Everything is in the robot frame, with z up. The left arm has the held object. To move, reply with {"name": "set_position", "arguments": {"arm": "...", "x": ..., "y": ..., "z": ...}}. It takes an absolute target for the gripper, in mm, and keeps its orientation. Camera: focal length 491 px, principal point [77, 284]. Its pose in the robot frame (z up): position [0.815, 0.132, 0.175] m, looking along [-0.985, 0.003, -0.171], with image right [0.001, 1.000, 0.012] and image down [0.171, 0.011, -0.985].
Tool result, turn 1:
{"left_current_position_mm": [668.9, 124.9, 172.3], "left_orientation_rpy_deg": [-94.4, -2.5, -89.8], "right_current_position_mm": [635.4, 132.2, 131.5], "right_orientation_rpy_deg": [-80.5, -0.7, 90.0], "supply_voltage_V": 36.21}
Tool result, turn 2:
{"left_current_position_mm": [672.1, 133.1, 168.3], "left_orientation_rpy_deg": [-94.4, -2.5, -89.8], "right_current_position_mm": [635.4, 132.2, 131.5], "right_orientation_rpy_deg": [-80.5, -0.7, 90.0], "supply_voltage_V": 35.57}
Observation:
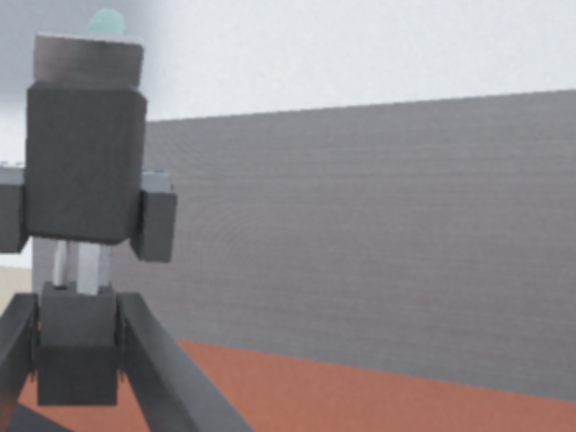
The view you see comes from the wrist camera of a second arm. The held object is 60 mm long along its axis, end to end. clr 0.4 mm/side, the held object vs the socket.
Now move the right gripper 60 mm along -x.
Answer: {"name": "set_position", "arguments": {"arm": "right", "x": 575.4, "y": 132.2, "z": 131.5}}
